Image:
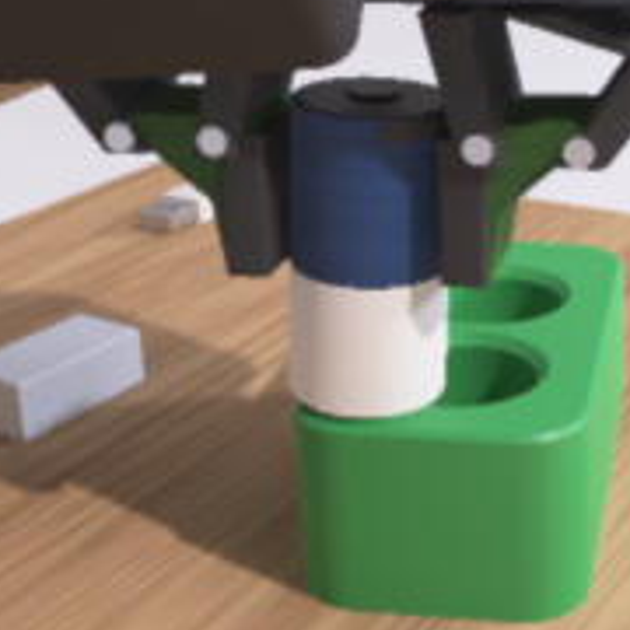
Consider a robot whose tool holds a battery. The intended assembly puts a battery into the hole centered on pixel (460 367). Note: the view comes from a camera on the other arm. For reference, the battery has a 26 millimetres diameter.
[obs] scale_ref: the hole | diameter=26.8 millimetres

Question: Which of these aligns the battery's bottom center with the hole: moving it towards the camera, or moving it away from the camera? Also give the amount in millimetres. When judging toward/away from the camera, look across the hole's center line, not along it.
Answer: 6.2 mm away

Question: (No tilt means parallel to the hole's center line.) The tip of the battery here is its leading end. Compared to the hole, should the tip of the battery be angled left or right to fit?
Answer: Right.

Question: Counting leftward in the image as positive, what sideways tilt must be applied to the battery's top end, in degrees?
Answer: 3.8°

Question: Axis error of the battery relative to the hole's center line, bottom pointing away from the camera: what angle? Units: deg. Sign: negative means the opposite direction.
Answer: 1.6
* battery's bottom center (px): [366, 382]
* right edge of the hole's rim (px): [537, 363]
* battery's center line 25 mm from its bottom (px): [370, 243]
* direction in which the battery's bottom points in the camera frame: [-0.06, 0.95, 0.30]
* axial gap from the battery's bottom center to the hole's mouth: 1.0 mm
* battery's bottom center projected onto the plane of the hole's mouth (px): [366, 387]
